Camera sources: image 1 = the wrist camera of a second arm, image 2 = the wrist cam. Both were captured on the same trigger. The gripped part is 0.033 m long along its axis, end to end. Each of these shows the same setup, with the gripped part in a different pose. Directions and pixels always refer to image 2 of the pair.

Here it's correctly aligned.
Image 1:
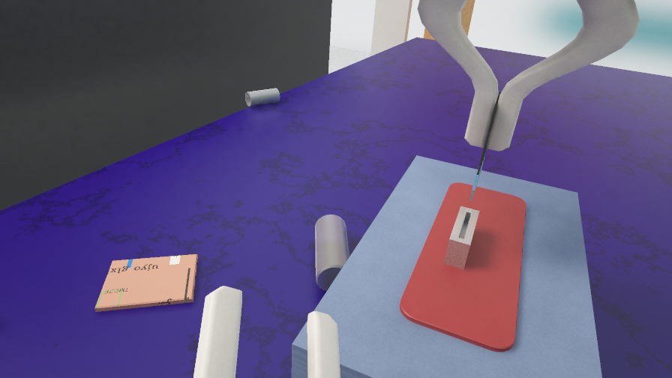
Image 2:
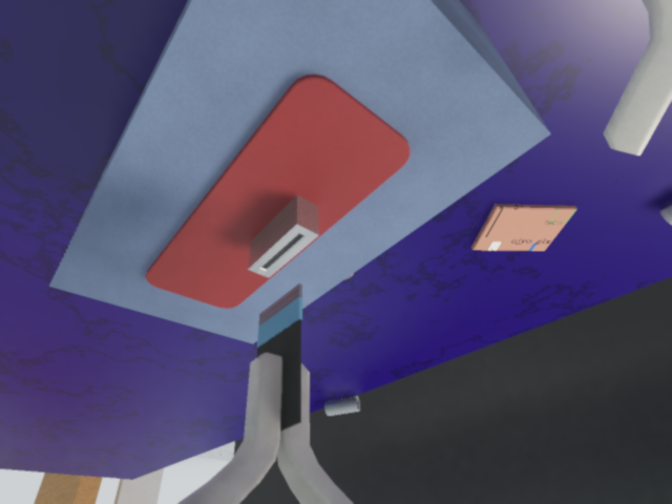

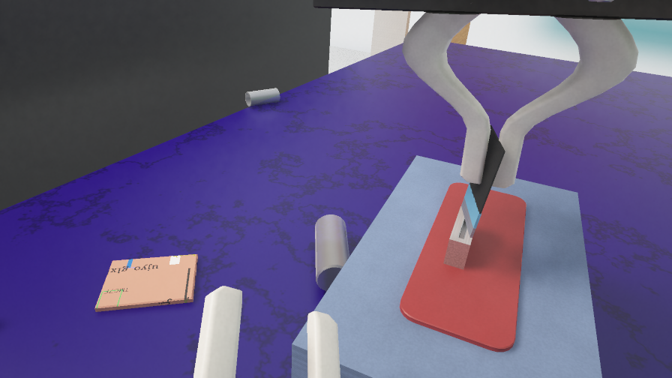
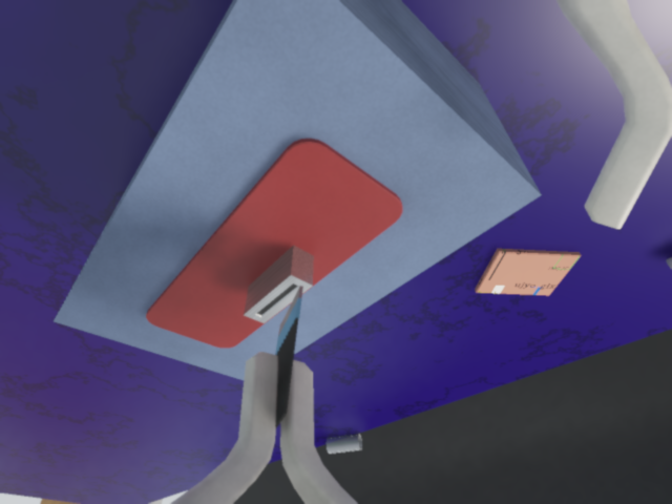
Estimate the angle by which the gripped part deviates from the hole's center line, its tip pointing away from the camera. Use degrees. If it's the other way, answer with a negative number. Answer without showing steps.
4

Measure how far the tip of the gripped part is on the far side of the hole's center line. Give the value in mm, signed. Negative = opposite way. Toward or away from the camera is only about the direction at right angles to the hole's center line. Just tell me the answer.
-7.5

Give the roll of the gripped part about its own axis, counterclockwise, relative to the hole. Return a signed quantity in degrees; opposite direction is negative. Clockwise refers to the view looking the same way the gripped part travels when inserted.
19

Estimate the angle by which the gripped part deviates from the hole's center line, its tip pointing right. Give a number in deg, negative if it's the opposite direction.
3

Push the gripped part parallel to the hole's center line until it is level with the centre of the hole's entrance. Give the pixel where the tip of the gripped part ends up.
[292, 287]

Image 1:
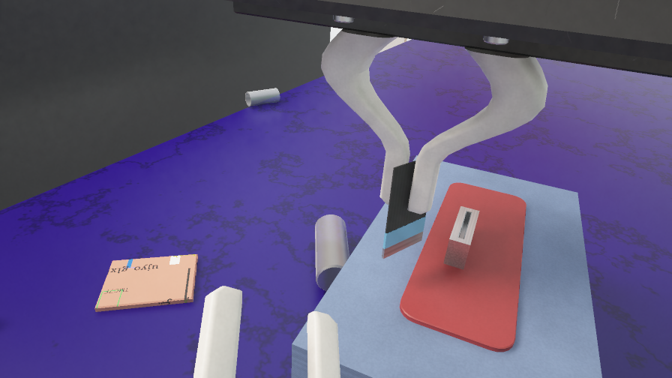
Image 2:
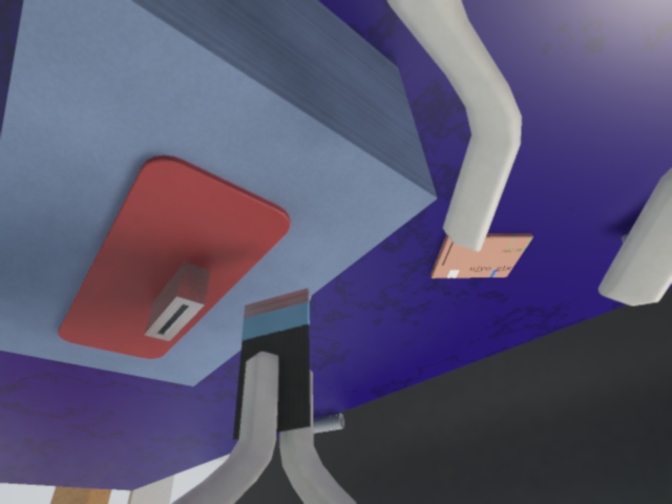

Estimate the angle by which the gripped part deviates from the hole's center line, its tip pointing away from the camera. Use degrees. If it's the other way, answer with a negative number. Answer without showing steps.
-2

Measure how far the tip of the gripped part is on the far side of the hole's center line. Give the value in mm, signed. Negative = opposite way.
-18.2

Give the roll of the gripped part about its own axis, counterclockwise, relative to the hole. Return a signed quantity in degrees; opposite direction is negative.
-28

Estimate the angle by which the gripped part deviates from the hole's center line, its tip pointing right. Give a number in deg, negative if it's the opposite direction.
-1

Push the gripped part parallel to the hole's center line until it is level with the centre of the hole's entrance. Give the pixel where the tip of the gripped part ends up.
[276, 296]

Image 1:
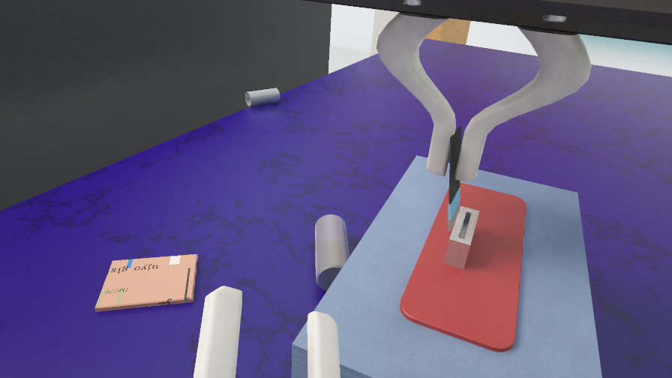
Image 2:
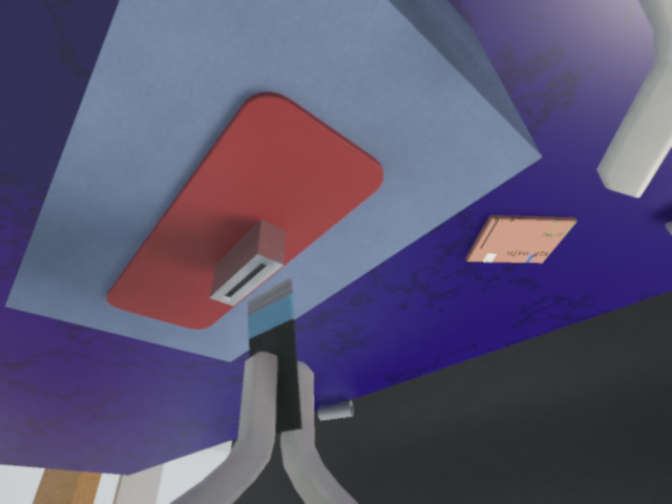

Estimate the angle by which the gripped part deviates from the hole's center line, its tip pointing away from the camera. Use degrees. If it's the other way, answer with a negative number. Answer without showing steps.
-11

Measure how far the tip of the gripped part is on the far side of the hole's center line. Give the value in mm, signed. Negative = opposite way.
-3.1

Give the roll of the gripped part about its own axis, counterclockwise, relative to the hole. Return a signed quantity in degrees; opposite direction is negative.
-1

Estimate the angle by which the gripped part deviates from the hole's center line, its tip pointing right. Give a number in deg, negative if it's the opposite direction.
-7

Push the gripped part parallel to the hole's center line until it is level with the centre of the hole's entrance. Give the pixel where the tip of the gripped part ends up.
[269, 277]

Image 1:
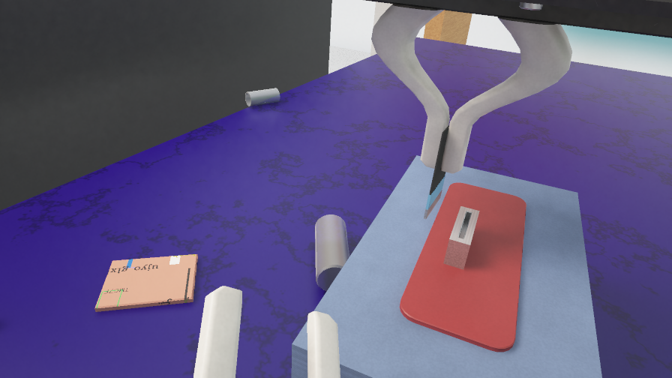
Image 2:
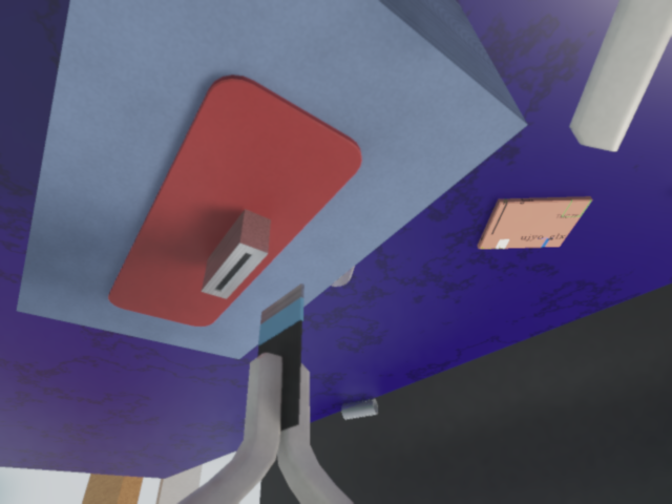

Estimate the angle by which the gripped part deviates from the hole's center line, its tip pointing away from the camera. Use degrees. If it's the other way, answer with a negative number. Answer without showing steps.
-1

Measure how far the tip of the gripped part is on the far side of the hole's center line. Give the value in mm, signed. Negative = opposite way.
1.7

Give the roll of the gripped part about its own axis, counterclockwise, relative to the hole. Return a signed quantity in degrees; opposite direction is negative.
-5

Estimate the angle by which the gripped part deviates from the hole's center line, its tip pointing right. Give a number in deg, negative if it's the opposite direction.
1

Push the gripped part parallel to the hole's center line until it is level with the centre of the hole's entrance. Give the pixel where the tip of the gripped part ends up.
[282, 281]
